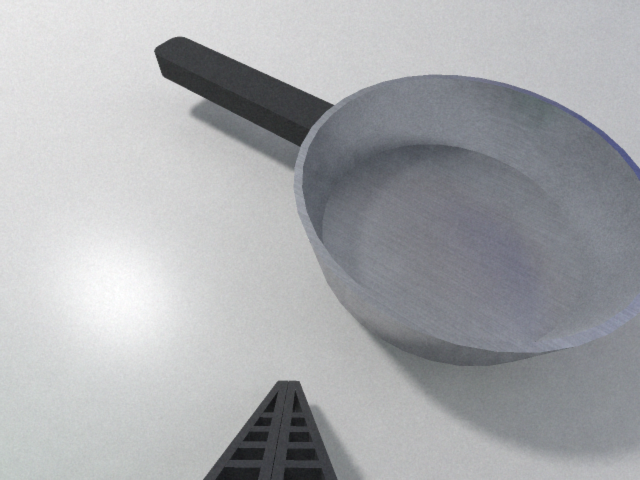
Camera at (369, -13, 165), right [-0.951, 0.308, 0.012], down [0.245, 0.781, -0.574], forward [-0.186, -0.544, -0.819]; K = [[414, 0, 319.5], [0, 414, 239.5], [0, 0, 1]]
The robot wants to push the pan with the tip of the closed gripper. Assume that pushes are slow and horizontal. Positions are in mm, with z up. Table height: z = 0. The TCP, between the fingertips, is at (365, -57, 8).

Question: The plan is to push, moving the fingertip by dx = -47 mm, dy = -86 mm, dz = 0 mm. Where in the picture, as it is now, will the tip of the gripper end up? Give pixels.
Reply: (333, 192)

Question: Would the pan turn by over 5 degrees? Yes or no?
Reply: Yes
